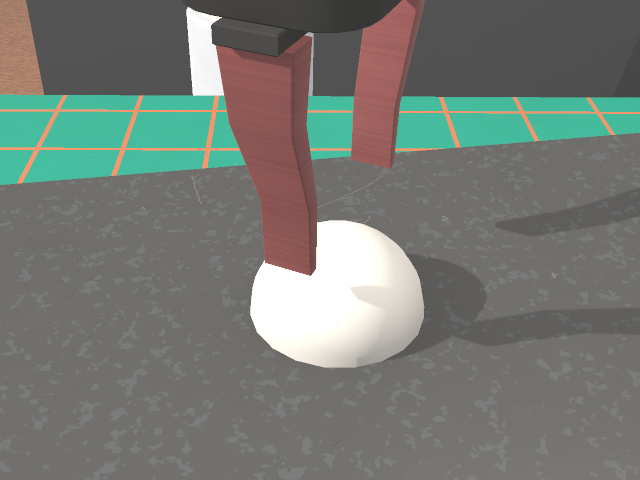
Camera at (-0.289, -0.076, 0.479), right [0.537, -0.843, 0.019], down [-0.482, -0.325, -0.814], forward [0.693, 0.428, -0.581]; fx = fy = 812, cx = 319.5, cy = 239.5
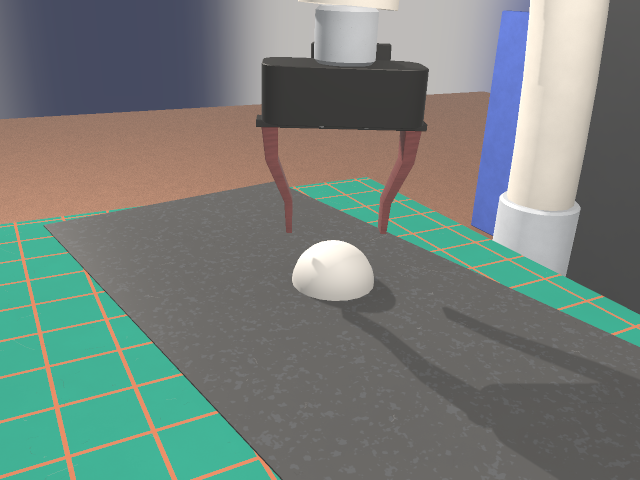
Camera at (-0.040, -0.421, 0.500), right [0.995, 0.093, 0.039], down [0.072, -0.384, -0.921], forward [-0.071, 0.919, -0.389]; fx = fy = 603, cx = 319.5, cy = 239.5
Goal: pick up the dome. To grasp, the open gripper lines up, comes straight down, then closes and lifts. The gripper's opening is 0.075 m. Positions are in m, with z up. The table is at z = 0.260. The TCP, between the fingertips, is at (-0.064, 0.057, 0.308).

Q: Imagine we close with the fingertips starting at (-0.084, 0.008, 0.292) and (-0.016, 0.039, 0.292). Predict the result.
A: The fingers miss it, and close on air.
